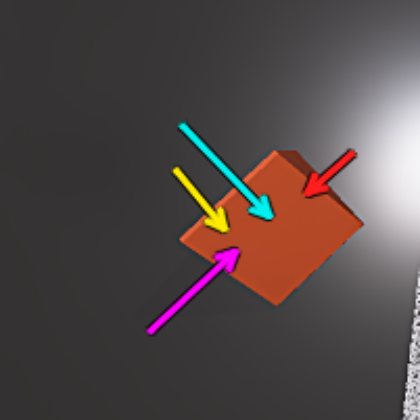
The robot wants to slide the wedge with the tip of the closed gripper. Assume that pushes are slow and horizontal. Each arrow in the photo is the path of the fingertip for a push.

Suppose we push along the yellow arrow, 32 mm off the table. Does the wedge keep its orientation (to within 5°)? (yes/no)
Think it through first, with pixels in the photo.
The push goes from [176, 170] to [224, 228].
In the photo, it goes mostly down.
The center of mass is at [269, 218]. Projected to the push's height, it's at [259, 221].
The push's line passes left of the center of mass.
Pushing down, left of the center of mass, turns it counterclockwise.
Answer: no
